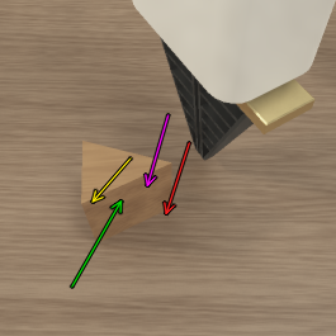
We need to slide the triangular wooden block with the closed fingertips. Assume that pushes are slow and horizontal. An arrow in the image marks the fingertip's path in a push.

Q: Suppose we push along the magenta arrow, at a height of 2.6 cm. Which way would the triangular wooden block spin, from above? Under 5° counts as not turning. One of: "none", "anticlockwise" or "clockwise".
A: clockwise

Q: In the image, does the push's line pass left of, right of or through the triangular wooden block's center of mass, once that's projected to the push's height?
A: Right of it

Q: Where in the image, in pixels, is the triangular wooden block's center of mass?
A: (117, 191)

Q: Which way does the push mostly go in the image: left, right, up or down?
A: down
